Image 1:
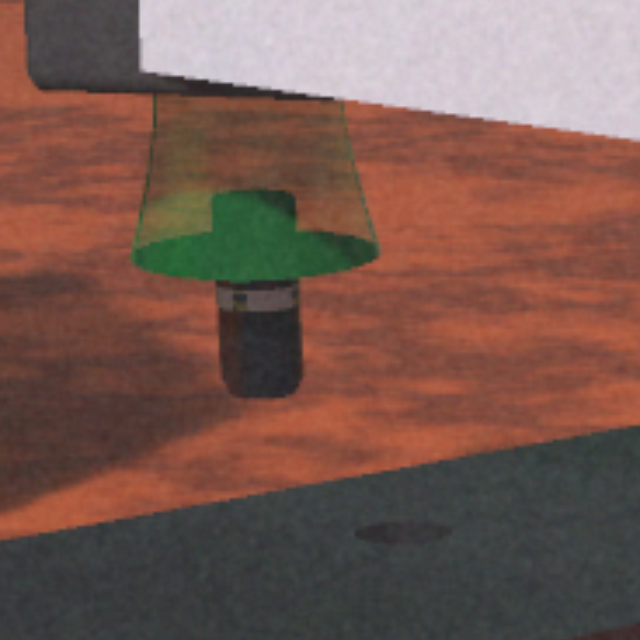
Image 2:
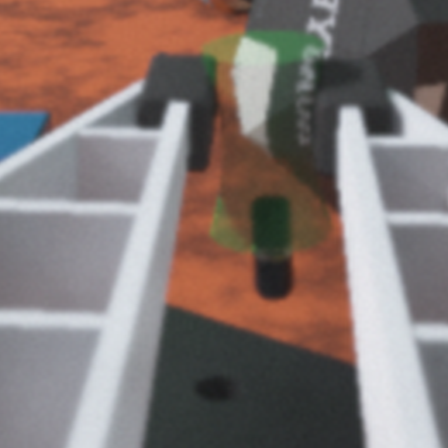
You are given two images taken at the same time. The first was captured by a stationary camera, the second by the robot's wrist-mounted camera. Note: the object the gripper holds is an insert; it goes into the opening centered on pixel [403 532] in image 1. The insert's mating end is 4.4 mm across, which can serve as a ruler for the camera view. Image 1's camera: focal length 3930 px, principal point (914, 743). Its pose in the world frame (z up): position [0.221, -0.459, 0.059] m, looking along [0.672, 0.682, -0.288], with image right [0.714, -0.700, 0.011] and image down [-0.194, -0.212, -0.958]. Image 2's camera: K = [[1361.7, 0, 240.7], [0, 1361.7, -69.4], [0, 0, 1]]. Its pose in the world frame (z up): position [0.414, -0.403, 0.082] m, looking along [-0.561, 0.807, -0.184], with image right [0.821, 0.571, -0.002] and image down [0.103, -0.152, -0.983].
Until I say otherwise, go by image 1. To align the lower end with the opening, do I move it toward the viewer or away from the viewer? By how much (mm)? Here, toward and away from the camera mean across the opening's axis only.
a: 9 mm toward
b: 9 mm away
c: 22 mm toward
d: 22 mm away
a
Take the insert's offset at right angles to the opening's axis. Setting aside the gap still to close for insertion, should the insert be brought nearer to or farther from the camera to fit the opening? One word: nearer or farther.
nearer
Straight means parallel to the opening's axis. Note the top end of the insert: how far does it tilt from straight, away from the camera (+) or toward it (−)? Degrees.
-3°
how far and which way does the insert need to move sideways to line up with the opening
7 mm right
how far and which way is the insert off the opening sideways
7 mm left
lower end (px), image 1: (263, 391)
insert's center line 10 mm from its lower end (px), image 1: (253, 205)
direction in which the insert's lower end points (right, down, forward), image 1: [-0.01, 0.94, 0.33]
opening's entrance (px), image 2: (218, 388)
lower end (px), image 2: (274, 293)
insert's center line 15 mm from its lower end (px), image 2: (268, 160)
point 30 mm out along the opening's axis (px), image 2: (217, 104)
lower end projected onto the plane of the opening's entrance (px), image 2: (274, 343)
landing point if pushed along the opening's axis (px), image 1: (267, 497)
